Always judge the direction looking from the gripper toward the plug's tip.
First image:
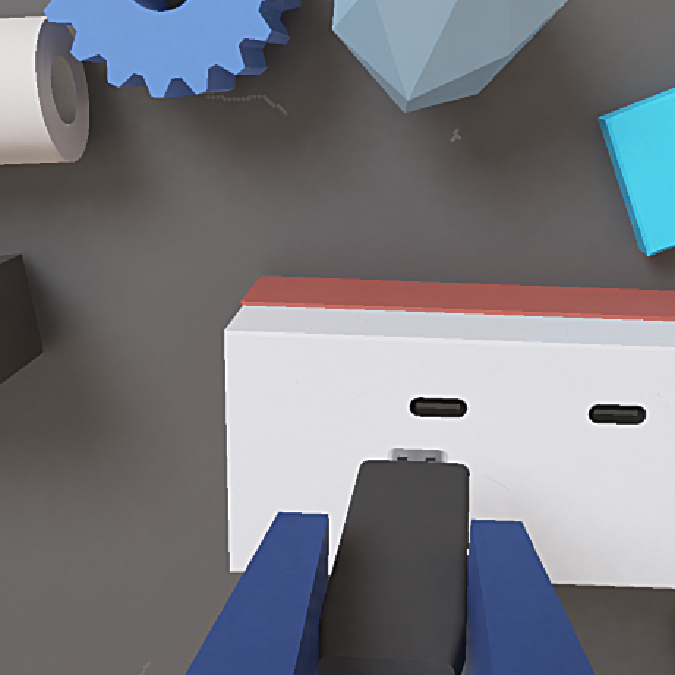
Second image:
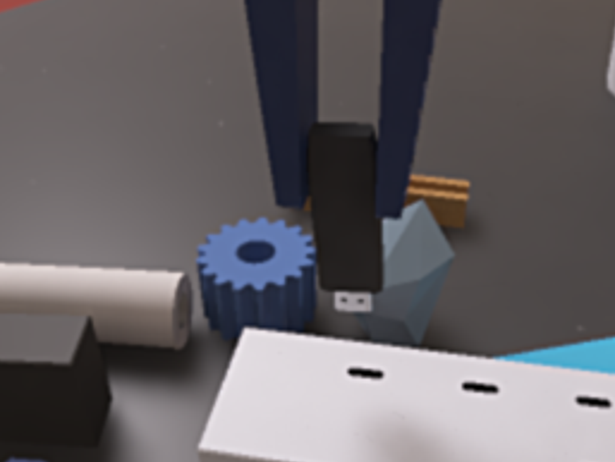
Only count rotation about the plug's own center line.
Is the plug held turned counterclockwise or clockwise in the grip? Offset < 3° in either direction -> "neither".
neither
